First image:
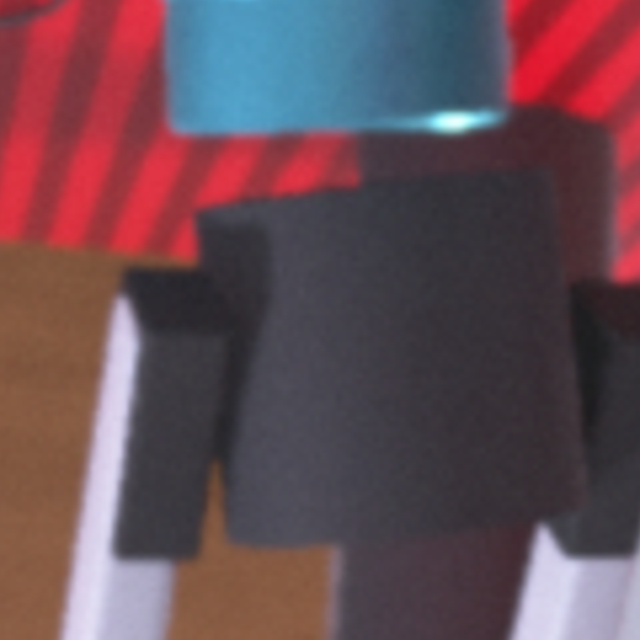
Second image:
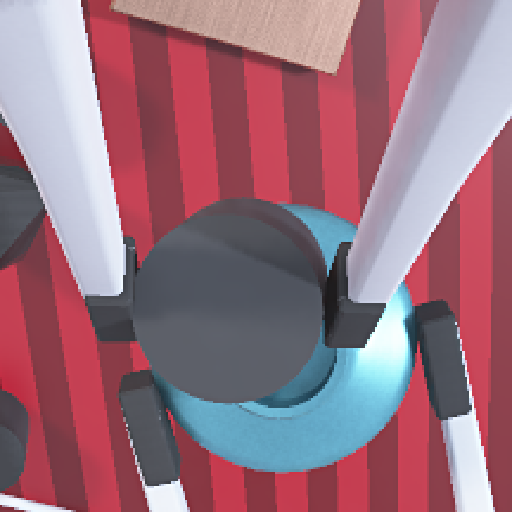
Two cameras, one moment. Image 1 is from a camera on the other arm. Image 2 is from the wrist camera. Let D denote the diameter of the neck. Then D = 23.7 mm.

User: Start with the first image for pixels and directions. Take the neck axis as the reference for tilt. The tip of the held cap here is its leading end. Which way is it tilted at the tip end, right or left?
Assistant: left
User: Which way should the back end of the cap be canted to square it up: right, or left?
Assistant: It should be canted left.
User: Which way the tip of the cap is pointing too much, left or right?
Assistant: It points too much to the left.
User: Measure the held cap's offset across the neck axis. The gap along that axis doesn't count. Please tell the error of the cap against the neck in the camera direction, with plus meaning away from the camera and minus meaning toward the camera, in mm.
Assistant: +13 mm
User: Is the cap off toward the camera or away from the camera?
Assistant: away from the camera
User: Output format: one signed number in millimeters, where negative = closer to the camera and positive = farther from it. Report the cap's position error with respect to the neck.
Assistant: 13
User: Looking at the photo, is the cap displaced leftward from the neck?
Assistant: No
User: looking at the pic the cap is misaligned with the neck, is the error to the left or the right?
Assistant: to the right
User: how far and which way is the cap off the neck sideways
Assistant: 2 mm right
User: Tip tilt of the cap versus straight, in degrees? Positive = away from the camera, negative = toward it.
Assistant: +5°
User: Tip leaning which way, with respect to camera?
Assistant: Away from the camera.
